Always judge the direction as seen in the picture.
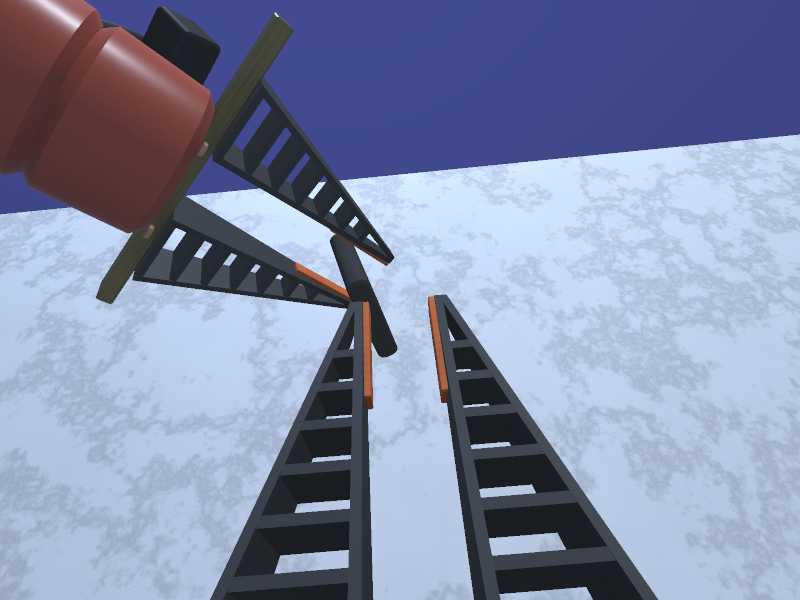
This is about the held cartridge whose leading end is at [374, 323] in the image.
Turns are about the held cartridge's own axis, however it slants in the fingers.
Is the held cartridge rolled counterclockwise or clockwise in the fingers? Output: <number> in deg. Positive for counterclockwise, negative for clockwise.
-30
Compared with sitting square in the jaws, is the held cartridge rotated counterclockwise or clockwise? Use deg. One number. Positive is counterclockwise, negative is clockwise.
-30
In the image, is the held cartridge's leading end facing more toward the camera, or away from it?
Toward
